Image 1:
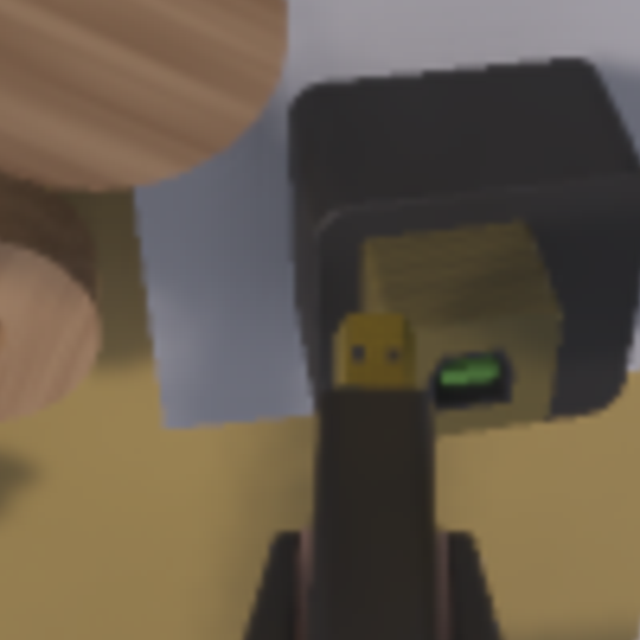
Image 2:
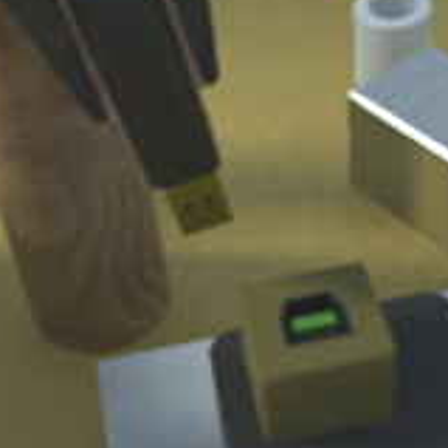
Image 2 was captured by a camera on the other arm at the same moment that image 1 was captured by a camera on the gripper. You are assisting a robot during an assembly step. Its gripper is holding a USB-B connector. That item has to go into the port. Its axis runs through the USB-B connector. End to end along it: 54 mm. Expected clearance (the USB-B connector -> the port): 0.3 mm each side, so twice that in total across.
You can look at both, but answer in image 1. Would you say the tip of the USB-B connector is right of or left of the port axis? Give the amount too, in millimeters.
9 mm left
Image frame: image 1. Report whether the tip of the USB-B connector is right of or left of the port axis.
left
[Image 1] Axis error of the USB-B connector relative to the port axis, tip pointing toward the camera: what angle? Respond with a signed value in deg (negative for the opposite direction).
-2
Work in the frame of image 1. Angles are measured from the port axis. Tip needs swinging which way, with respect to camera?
Toward the camera.
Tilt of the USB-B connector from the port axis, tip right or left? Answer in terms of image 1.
right
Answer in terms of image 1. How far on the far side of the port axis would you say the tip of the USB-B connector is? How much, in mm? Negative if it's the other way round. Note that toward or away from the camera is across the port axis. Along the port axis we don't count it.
-20
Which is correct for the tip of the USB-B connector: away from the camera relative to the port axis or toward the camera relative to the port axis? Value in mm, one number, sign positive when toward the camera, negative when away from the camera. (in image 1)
20
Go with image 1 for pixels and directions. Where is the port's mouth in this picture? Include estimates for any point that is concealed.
[470, 380]
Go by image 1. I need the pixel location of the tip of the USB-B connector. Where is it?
[375, 337]
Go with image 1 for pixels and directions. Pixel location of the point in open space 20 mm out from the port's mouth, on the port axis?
[510, 516]
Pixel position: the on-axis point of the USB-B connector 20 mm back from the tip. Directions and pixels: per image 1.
[374, 491]
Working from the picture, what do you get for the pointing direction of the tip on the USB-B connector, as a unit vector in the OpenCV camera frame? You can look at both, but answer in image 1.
[0.00, -0.56, 0.83]
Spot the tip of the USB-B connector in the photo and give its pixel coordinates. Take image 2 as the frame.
[205, 214]
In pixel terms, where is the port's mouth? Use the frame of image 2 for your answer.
[313, 317]
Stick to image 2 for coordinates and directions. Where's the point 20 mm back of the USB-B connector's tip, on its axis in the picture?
[165, 113]
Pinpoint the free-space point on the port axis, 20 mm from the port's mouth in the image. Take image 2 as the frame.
[308, 217]
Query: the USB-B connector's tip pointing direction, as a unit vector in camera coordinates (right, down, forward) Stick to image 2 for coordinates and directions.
[0.26, 0.62, 0.74]
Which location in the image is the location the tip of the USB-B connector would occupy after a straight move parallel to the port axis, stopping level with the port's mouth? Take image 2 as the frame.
[210, 252]
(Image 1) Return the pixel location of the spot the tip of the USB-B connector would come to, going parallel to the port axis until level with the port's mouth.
[363, 283]
